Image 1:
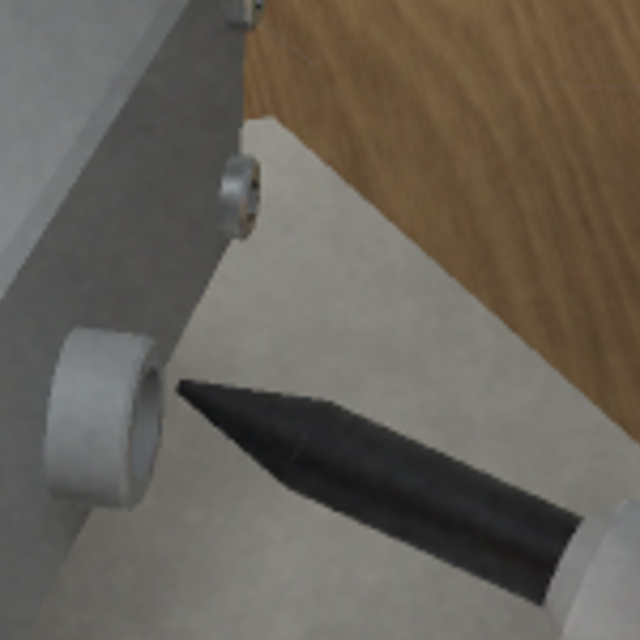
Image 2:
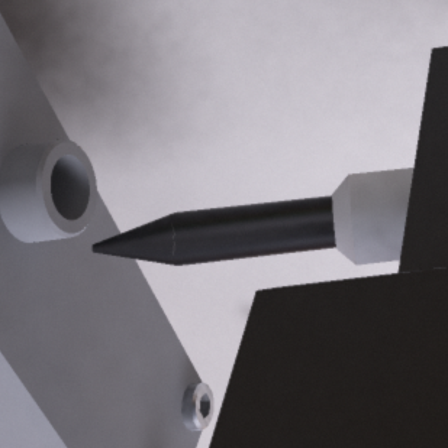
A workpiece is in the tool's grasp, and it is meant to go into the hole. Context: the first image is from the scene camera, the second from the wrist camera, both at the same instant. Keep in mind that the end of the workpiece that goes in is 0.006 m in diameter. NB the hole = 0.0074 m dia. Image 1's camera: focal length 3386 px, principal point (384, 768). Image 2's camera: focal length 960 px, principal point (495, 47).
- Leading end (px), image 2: (93, 248)
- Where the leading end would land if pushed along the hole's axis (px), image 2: (67, 251)
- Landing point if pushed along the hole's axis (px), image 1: (129, 379)
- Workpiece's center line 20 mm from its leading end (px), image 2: (278, 227)
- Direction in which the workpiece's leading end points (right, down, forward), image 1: [-0.89, -0.42, 0.16]
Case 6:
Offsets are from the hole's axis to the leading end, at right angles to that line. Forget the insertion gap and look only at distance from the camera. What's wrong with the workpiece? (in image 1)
Too close to the camera.
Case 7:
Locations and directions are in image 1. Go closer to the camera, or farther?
Farther.
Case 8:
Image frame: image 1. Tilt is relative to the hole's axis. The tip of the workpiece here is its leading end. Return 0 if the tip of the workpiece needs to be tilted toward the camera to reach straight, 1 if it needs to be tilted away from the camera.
0
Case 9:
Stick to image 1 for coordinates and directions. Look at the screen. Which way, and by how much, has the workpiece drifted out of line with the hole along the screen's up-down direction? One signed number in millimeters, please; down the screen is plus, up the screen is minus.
-2.7 mm
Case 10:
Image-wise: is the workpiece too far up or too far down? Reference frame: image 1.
Too far up
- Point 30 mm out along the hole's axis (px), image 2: (323, 152)
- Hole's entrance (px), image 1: (146, 425)
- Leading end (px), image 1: (179, 385)
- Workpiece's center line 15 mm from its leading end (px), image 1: (397, 486)
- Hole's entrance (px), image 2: (70, 187)
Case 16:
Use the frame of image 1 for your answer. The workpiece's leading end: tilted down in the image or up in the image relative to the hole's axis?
Up
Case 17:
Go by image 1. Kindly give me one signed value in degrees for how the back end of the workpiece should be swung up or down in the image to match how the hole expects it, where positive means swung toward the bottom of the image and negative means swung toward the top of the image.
-16°
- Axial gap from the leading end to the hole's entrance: 3.1 mm
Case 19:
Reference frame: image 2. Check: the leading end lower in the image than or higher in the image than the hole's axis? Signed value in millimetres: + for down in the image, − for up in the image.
7.0
